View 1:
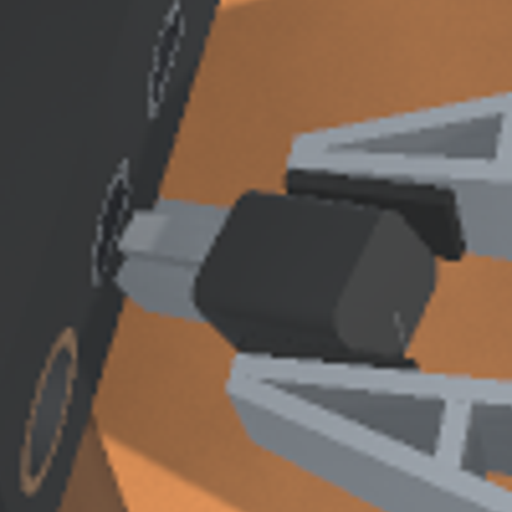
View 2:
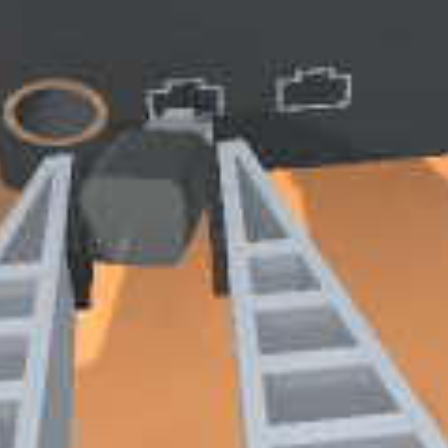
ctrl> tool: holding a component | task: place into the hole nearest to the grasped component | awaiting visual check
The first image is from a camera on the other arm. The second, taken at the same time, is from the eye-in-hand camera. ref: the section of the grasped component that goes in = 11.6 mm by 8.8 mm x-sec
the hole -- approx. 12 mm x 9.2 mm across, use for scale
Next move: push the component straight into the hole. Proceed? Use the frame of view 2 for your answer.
Not yet. Tilt the component's back end 12.5 degrees right and 32.6 degrees farther from the camera, pivoting on its tip. Shift the component 0.0011 m right and 0.0033 m closer to the camera. Then slide it straight in.

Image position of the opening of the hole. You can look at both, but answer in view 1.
(110, 223)

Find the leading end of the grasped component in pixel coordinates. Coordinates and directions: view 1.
(150, 253)

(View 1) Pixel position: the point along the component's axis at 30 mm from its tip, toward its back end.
(347, 288)

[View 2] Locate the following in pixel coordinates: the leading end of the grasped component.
(181, 137)

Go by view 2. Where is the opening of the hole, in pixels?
(186, 103)

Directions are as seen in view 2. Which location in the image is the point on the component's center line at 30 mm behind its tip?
(141, 206)

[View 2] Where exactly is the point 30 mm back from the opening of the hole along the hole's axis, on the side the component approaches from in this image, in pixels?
(194, 249)

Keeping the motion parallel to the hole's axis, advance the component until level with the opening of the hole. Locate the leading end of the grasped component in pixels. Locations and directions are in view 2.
(180, 115)

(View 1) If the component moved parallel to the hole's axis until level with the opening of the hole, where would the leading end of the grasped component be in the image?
(110, 245)

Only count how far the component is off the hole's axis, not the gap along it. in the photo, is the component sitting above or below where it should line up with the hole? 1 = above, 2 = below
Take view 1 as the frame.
2

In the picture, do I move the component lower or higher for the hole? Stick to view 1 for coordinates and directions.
Move it higher in the picture.

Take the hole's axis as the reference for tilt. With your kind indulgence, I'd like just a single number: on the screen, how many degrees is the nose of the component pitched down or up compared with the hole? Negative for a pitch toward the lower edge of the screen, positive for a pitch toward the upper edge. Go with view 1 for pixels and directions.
-1.8°

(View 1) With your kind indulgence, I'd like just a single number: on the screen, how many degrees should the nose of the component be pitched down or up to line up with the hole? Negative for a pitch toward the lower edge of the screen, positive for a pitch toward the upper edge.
+1.8°
